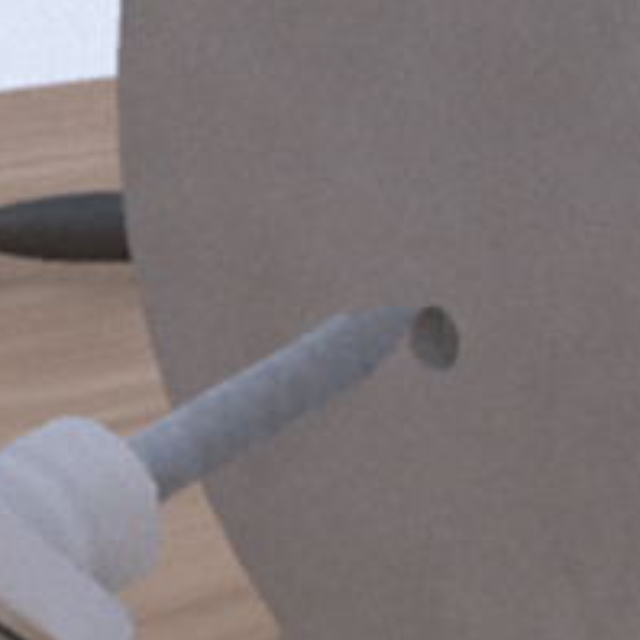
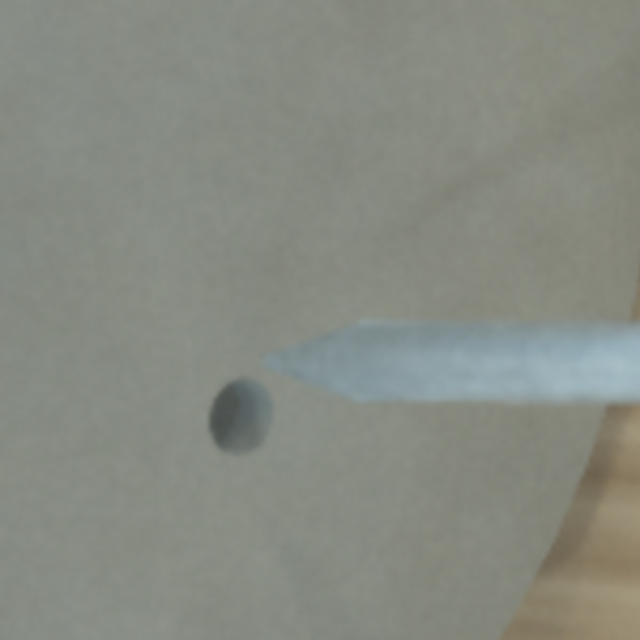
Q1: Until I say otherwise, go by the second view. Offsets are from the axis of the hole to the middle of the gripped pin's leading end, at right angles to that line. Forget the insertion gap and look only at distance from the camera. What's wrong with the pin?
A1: Too close to the camera.
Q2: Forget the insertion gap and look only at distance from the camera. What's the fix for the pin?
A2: Move it away from the camera.
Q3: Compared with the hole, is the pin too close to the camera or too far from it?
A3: Too close
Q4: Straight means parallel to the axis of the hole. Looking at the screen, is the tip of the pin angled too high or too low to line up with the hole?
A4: Too low
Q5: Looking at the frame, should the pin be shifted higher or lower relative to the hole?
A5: Lower
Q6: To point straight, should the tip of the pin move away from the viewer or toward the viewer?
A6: away
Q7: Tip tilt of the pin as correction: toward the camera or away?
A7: As correction, the tip should be tilted 11° away from the camera.
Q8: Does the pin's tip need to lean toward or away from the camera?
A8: It needs to lean away from the camera.
